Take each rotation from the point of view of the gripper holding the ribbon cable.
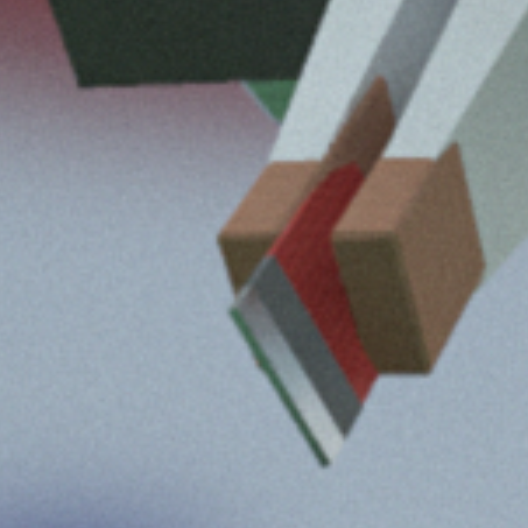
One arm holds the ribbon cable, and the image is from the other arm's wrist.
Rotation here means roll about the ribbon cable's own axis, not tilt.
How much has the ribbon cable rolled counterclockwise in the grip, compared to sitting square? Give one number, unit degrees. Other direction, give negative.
-19
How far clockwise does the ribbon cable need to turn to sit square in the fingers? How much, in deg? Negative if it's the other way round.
-19
